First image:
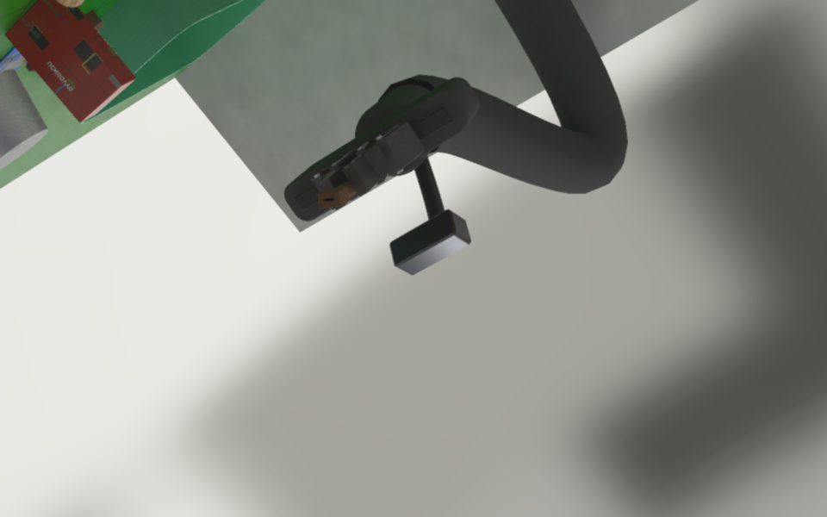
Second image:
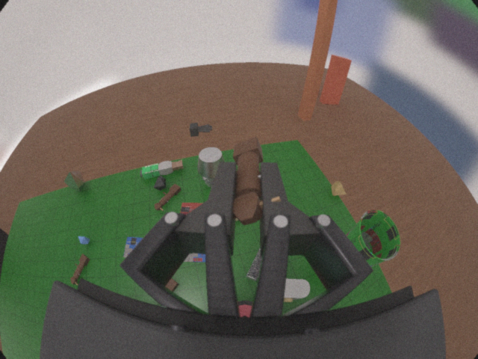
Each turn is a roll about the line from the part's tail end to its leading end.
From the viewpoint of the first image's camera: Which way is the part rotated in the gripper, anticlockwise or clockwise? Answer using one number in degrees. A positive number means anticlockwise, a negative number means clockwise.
-23
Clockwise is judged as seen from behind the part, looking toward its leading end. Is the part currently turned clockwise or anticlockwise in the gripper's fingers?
Anticlockwise
